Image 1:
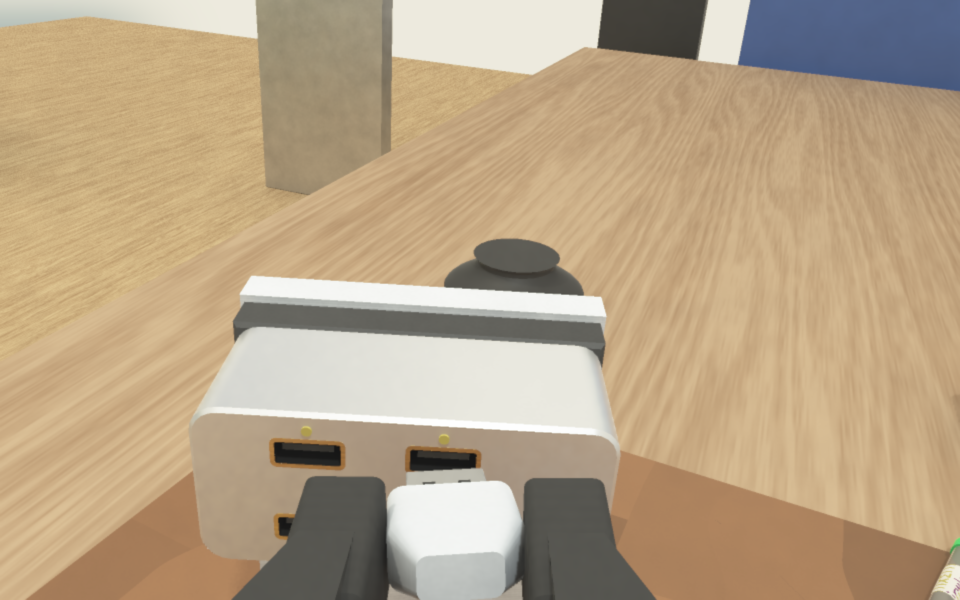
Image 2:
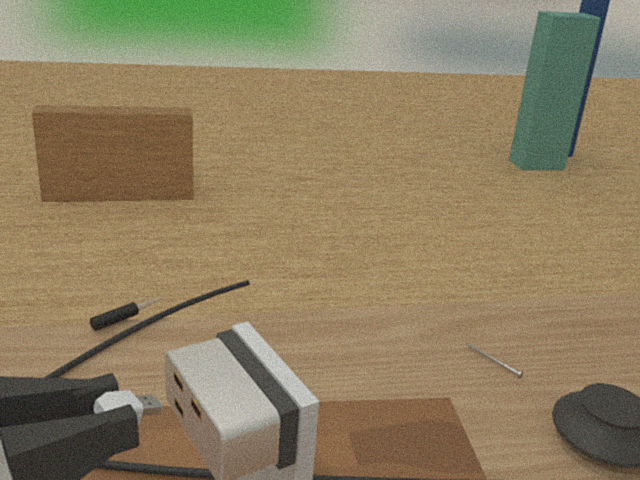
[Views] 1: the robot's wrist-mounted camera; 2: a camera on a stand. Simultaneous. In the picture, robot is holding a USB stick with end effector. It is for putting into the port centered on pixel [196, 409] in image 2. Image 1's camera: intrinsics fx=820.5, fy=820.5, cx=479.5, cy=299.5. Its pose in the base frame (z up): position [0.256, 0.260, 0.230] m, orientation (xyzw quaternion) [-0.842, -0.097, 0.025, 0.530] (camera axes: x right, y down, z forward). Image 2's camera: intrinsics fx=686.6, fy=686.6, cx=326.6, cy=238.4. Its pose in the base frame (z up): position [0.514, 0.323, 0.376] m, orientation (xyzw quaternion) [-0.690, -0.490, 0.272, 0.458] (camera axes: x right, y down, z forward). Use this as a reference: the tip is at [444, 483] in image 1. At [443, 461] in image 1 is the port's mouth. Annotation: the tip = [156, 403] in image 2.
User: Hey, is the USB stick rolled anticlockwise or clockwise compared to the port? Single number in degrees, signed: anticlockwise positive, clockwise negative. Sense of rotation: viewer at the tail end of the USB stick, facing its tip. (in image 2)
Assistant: 3.5
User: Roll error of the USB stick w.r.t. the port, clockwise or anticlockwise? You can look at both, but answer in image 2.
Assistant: anticlockwise
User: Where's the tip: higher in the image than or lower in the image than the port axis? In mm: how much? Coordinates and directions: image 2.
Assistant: higher, 8.4 mm
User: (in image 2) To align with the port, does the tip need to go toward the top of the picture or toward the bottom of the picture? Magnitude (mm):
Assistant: down, 8.4 mm
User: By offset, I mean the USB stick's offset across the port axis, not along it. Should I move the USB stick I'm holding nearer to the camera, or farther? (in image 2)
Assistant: I should move it farther.
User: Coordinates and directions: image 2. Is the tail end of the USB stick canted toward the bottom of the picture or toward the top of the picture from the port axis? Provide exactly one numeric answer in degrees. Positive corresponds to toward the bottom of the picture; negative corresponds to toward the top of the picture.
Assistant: -9.0
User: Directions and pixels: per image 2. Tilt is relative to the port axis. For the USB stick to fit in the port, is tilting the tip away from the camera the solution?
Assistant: No
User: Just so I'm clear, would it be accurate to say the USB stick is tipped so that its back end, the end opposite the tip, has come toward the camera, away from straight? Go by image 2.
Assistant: Yes
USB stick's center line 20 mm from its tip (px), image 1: [454, 540]
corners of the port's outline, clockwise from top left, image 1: [410, 449], [477, 453], [475, 474], [409, 470]
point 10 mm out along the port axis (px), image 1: [440, 497]
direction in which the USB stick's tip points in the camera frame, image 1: [-0.11, -0.16, 0.98]
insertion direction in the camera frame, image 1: [0.01, -0.44, 0.90]
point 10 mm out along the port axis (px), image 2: [177, 414]
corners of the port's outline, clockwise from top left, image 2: [191, 398], [200, 412], [200, 419], [191, 405]
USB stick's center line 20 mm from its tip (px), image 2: [119, 408]
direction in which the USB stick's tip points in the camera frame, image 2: [0.73, 0.06, 0.68]
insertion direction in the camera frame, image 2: [0.85, -0.17, 0.51]
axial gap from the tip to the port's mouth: 21.0 mm
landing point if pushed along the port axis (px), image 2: [196, 391]
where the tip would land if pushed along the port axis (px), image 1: [450, 408]
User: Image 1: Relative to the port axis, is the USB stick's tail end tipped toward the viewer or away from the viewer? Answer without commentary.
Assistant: toward
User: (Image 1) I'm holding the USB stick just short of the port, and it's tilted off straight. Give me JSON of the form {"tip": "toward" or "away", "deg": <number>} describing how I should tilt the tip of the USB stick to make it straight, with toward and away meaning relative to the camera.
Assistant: {"tip": "toward", "deg": 17.4}
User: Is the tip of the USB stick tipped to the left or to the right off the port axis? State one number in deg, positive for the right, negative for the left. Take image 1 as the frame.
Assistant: -5.4
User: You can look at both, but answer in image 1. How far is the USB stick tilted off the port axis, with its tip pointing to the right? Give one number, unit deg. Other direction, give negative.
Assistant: -5.4
